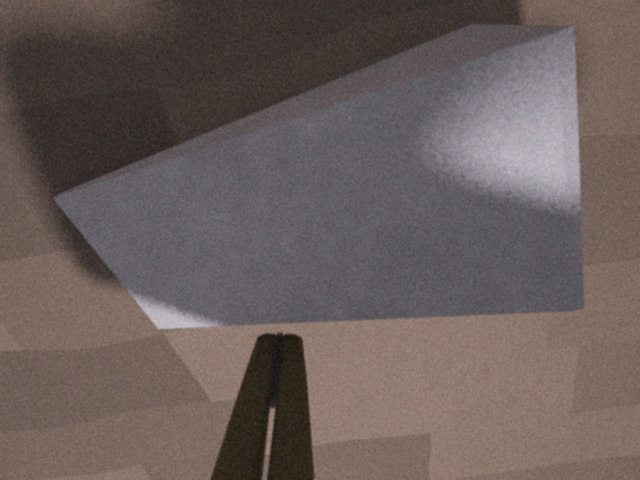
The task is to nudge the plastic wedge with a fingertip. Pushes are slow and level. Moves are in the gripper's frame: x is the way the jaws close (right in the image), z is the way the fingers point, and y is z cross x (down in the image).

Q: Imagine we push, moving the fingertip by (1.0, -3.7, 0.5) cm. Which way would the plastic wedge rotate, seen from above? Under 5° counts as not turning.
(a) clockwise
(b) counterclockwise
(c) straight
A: a
